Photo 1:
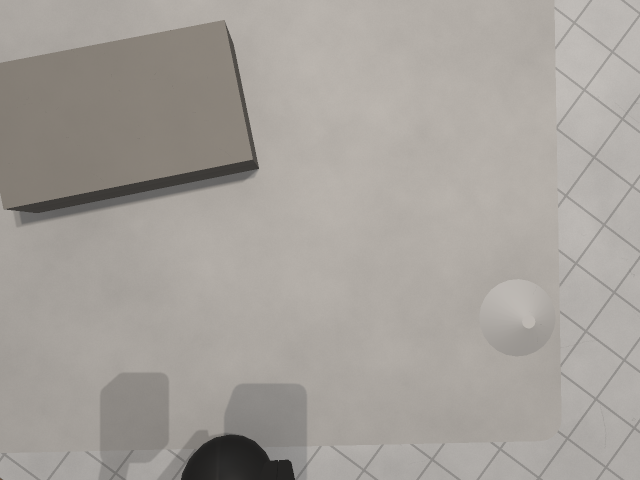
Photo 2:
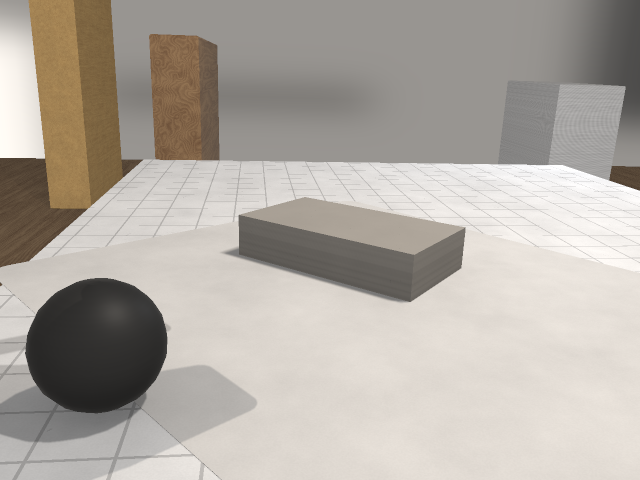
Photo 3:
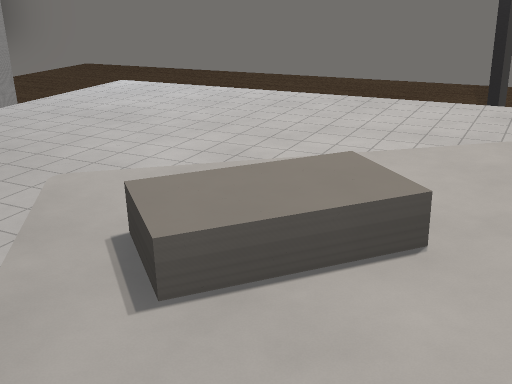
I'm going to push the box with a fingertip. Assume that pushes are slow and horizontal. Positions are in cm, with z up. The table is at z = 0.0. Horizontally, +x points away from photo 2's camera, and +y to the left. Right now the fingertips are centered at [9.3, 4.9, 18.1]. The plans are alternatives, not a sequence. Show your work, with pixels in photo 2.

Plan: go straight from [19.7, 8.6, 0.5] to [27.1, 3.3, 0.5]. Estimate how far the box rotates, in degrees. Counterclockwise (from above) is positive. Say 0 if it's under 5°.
Center of mass: [349, 241]
Path: [260, 284] to [337, 252]
Looking along the push, its line passes 1.1 cm left of the center of mass.
Pushing on the left turns it clockwise.
Answer: -15

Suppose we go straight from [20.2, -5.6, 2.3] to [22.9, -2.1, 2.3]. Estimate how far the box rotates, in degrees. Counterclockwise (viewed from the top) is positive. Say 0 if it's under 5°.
Center of mass: [349, 241]
Path: [474, 262] to [416, 248]
The line of the push goes through the center of mass.
That leaves almost no lever to turn it.
Answer: 0
